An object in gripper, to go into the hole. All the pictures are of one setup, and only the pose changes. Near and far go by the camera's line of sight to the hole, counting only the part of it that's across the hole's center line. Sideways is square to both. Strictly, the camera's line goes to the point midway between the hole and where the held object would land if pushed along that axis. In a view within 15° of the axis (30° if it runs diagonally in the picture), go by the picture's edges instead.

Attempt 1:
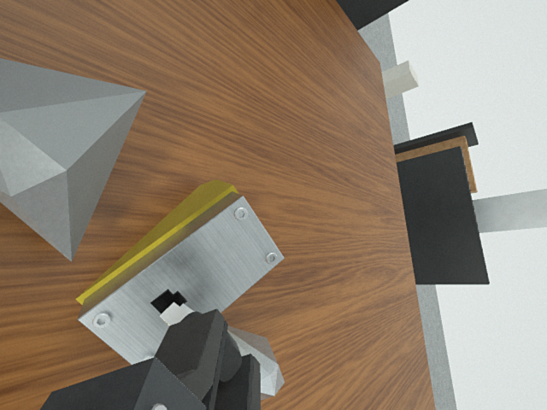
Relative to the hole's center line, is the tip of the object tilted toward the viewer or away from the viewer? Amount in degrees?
Away, 4 degrees

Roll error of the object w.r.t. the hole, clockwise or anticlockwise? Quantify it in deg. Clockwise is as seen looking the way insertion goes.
Clockwise, 2 degrees

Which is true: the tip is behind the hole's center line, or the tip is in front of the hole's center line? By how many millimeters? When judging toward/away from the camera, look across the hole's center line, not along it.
Behind, 1.9 mm

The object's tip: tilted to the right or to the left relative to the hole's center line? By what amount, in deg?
Left, 16 degrees

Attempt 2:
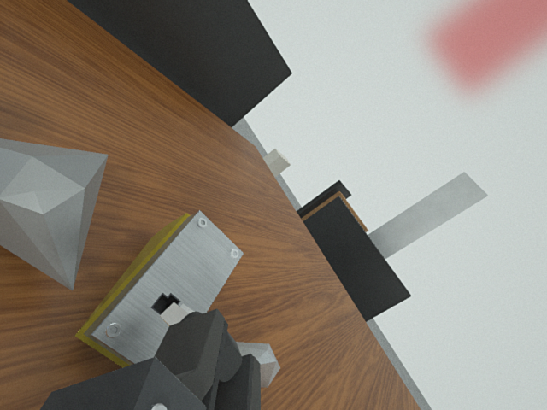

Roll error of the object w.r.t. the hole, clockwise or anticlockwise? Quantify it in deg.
Clockwise, 6 degrees

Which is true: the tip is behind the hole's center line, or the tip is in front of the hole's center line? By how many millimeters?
In front, 7.2 mm

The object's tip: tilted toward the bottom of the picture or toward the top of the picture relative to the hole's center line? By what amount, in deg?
Up, 19 degrees

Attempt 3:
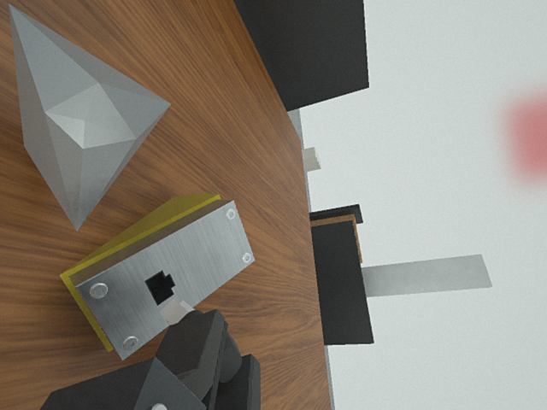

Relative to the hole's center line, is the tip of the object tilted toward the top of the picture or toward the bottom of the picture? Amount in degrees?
Up, 2 degrees

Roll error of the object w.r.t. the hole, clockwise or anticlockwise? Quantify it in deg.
Anticlockwise, 11 degrees

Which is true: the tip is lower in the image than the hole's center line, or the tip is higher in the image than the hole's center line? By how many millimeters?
Lower, 5.3 mm

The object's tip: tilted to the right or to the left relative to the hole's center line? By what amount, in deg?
Right, 2 degrees

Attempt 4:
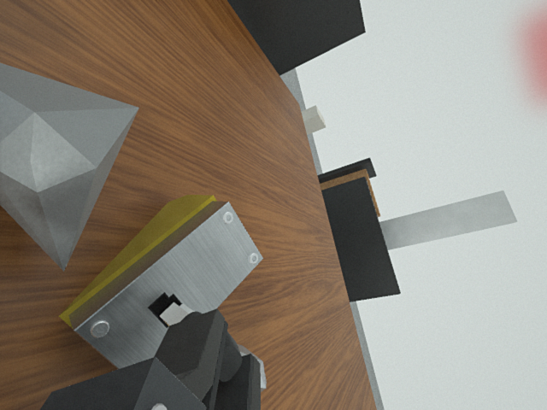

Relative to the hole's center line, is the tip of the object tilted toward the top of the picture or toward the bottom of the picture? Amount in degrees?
0 degrees

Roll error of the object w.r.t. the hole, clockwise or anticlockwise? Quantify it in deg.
0 degrees

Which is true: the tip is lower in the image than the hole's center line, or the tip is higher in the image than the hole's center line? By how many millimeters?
0.0 mm

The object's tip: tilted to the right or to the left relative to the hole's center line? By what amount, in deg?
0 degrees

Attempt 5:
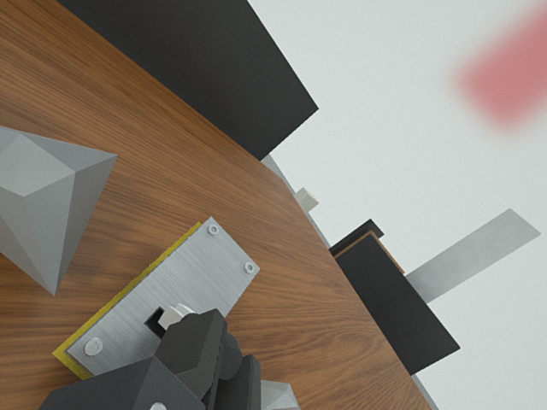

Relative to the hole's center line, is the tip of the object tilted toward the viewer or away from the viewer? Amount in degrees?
Toward, 1 degree

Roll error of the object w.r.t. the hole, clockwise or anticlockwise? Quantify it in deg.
Anticlockwise, 20 degrees

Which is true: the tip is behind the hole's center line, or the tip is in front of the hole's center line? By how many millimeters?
Behind, 2.9 mm

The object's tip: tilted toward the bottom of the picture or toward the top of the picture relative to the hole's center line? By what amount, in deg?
Up, 25 degrees

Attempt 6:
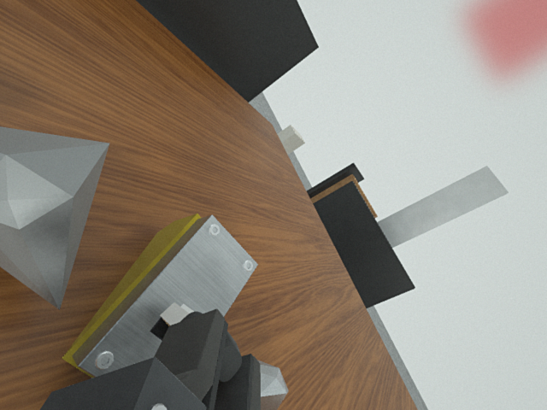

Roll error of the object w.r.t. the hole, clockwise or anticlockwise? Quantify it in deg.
Clockwise, 8 degrees

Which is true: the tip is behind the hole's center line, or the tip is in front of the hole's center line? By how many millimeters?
In front, 4.3 mm

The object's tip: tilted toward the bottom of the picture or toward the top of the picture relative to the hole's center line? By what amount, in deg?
Up, 10 degrees

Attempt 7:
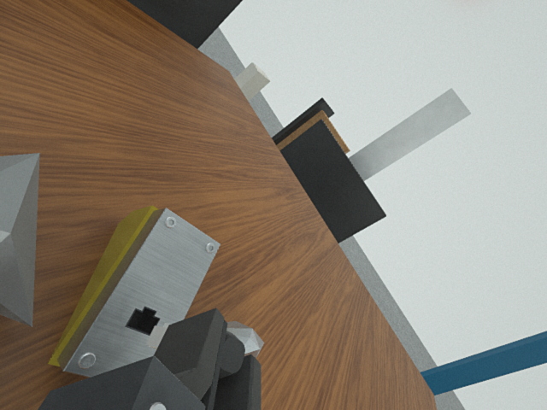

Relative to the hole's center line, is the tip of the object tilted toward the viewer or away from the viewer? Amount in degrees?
Toward, 3 degrees

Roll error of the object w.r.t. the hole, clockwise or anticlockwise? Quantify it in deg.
Clockwise, 1 degree

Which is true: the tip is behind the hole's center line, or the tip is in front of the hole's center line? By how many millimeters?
In front, 2.7 mm

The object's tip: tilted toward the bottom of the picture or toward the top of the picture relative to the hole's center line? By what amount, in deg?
Down, 8 degrees

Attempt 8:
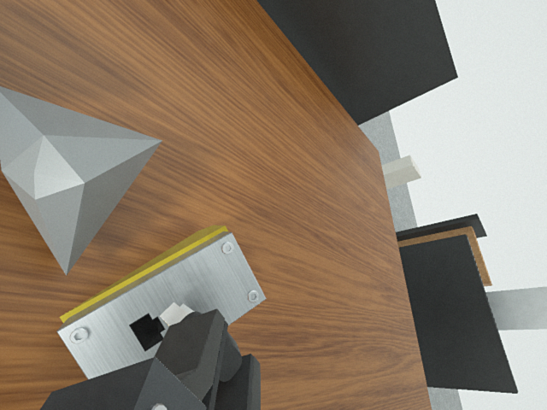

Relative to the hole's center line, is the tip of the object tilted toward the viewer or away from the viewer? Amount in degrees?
Toward, 7 degrees

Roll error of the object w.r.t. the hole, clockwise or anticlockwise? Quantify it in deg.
Anticlockwise, 9 degrees

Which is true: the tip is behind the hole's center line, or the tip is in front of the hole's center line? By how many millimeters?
In front, 7.0 mm

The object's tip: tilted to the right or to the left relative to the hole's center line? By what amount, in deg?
Left, 17 degrees
